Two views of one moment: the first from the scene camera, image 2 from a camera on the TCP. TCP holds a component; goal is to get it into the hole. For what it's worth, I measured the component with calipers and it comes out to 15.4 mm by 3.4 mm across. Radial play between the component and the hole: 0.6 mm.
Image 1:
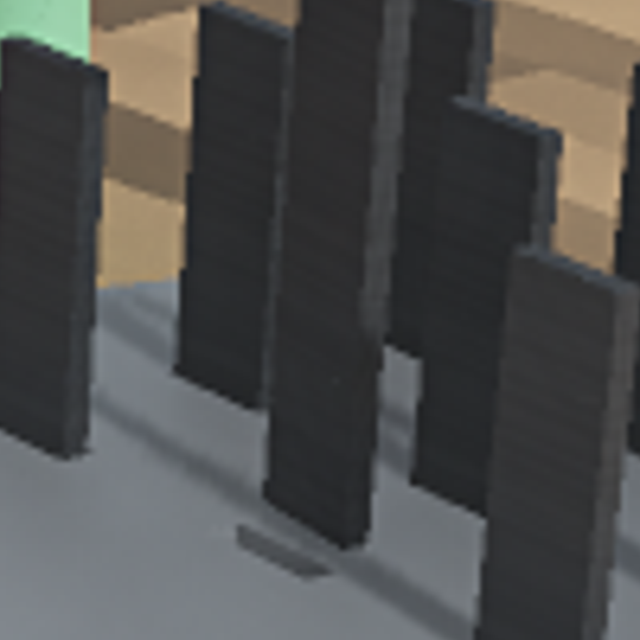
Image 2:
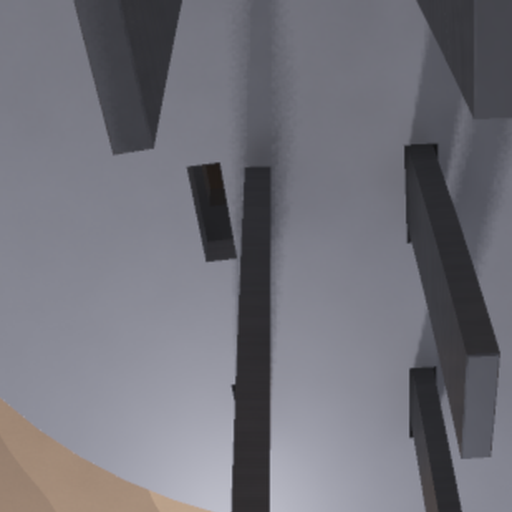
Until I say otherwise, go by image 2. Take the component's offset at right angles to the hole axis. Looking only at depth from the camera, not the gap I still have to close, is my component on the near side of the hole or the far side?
It's on the near side.
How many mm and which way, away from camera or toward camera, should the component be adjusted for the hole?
1.4 mm away from the camera.
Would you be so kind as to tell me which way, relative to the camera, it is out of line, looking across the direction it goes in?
Toward the camera
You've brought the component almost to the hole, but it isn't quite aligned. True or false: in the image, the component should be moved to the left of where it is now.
True
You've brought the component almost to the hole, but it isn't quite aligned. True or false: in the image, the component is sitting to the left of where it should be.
False
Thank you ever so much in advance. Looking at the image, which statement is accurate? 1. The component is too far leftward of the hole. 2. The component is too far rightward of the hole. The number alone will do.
2
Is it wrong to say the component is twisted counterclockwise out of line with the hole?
Yes
